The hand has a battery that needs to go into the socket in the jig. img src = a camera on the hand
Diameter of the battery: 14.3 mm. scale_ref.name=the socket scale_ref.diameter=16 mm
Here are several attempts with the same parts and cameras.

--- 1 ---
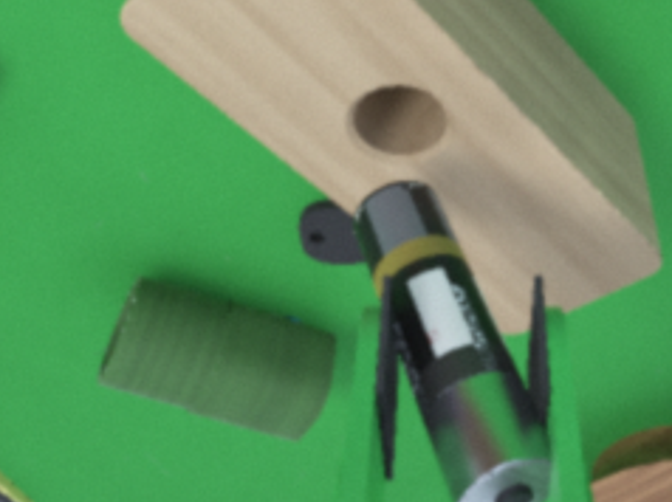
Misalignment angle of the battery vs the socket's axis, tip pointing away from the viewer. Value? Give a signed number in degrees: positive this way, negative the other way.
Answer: +3

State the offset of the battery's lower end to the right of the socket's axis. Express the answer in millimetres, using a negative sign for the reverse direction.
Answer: +0.4

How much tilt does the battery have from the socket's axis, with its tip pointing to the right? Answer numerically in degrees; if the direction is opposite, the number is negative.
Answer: -19

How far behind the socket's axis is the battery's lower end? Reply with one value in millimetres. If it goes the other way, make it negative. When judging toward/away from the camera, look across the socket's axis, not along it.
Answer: +5.3
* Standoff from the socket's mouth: 14.6 mm

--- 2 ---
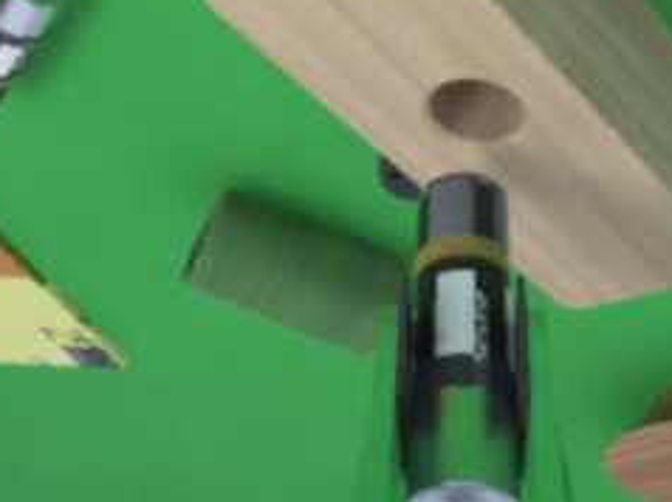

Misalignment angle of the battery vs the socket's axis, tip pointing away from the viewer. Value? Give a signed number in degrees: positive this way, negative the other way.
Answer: +7

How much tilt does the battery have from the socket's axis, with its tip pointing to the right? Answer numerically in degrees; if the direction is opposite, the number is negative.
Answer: -8

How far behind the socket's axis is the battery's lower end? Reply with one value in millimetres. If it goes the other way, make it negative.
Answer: +6.2
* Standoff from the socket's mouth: 12.6 mm

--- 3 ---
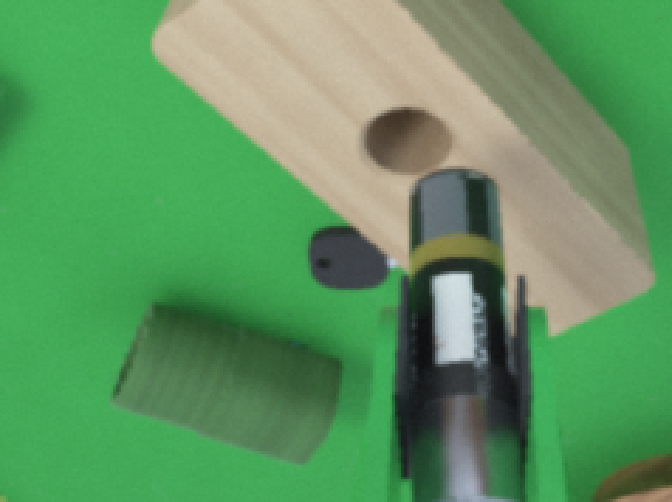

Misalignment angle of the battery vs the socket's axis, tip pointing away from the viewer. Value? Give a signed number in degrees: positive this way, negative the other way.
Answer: -10

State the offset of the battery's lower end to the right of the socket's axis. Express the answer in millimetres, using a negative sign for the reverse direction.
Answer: +8.2

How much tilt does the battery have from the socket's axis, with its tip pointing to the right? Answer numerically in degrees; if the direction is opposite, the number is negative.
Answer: -3

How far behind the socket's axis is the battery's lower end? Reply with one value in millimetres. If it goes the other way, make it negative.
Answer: -7.6
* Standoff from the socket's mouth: 20.1 mm

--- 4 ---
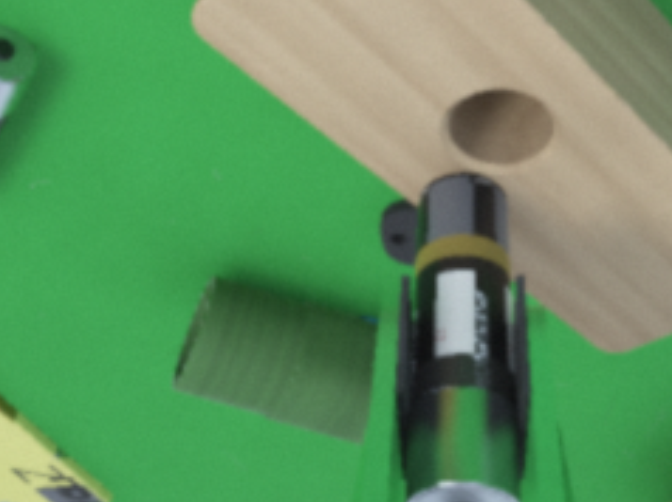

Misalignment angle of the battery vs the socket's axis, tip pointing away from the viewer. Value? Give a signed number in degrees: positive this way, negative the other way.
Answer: 0

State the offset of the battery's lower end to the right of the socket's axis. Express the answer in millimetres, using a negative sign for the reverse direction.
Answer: -5.4

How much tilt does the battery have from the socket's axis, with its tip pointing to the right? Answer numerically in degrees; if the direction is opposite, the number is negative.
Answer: -3

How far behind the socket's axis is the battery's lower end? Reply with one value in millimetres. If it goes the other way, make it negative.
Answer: +15.2
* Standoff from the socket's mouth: 0.4 mm

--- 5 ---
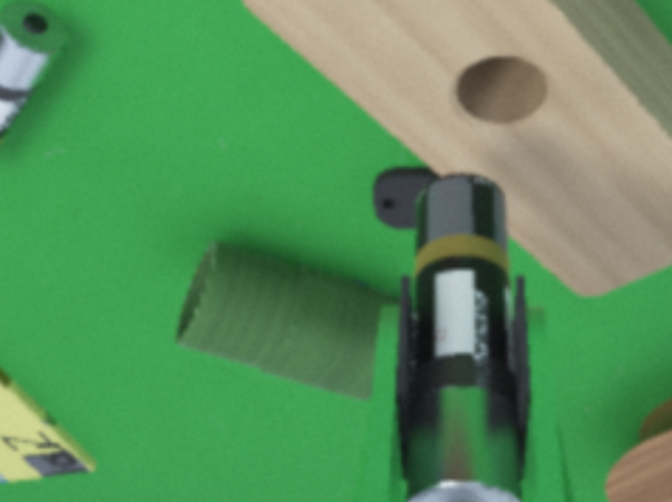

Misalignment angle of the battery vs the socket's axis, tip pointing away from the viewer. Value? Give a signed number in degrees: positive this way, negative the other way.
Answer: 0

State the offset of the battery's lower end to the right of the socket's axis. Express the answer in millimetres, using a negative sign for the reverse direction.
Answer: -7.1

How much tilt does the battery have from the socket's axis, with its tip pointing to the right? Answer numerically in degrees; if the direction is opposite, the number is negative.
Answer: 0

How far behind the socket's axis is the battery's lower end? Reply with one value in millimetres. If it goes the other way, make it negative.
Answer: +4.0
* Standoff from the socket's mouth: 20.6 mm

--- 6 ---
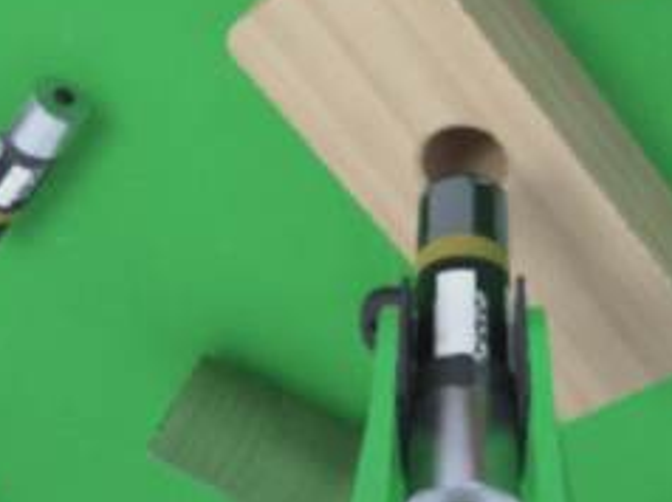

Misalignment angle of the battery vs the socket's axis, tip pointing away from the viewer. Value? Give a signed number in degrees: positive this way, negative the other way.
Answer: -14

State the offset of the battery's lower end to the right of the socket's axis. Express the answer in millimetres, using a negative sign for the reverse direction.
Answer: +1.2

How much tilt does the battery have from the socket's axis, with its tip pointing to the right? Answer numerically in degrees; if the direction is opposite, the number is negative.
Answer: -10

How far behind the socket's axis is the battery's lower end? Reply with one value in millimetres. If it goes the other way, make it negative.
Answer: -4.9
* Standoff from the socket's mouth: 18.1 mm

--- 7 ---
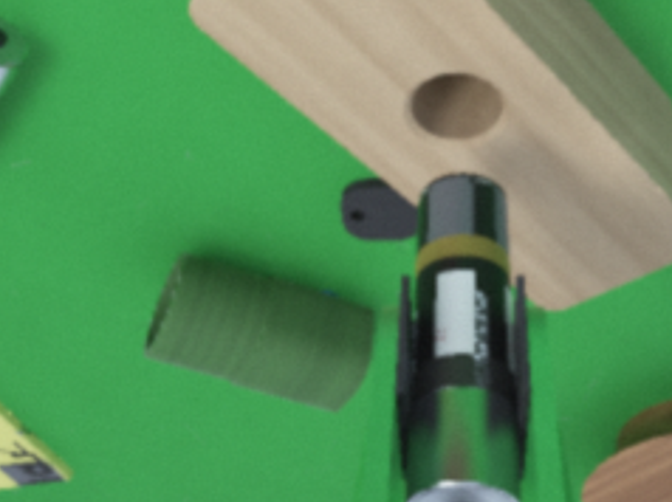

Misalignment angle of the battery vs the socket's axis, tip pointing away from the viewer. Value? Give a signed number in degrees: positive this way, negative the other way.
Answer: 0

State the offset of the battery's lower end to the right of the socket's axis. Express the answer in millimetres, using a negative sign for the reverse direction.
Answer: +1.1

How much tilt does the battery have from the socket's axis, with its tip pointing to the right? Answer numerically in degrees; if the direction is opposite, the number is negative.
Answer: 0

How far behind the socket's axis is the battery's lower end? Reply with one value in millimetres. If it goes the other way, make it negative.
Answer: +2.7
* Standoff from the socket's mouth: 18.0 mm

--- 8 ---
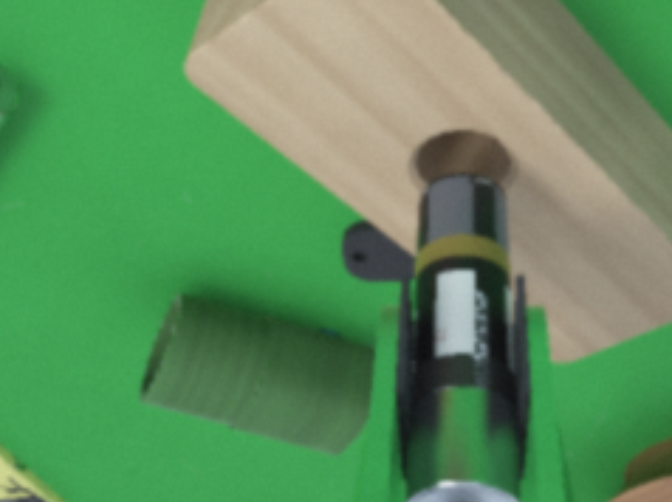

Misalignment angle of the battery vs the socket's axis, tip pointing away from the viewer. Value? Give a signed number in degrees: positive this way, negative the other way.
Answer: 0

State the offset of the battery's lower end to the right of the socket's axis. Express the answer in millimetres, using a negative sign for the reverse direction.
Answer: 0.0

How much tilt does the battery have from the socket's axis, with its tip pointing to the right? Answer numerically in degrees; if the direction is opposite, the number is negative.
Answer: 0

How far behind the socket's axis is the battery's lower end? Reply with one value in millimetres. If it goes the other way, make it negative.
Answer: 0.0
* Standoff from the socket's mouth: 7.1 mm
